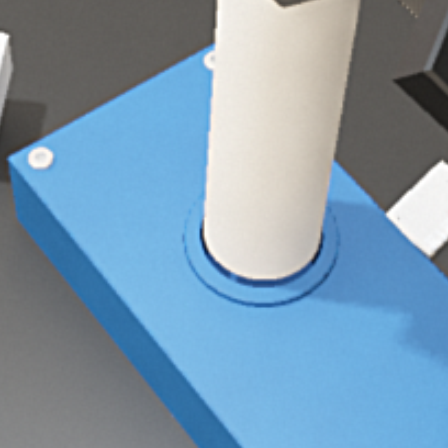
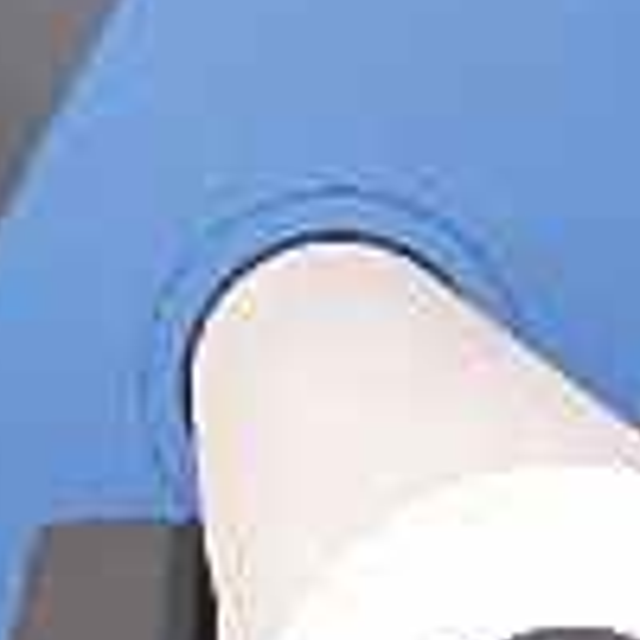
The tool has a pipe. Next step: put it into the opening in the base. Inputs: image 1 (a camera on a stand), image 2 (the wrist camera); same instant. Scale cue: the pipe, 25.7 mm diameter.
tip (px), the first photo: [262, 230]
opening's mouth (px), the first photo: [261, 234]
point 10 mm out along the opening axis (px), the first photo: [264, 209]
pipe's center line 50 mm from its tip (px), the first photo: [279, 83]
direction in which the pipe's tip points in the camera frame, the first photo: [-0.09, 0.64, 0.76]
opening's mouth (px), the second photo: [337, 385]
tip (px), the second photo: [337, 387]
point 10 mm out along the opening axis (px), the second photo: [339, 399]
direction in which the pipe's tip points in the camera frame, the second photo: [-0.13, 0.00, 0.99]
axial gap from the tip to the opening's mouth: 1.6 mm
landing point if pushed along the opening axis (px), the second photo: [337, 385]
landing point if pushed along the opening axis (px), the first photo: [262, 234]

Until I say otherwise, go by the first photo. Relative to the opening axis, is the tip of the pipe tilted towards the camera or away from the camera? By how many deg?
towards, 2°

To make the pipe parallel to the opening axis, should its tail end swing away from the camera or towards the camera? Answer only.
towards

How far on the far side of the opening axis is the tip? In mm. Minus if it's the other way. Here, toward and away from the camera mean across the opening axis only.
0.0

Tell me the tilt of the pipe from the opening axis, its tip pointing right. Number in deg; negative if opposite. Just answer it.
-1

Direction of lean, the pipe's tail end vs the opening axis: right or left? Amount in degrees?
right, 1°
